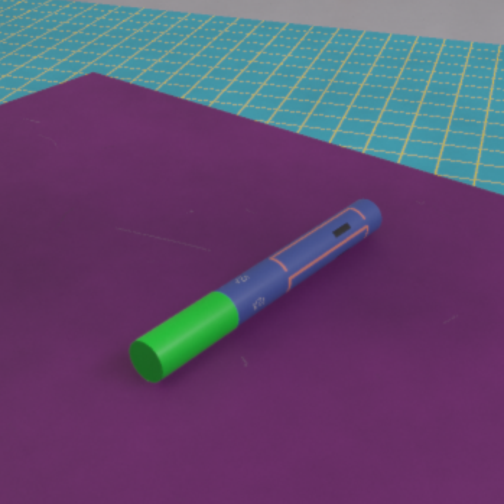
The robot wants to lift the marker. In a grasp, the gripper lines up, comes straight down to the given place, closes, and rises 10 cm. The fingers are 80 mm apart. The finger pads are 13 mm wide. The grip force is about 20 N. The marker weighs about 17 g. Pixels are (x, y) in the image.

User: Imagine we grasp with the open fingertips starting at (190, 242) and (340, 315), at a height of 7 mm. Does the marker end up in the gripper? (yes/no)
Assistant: yes
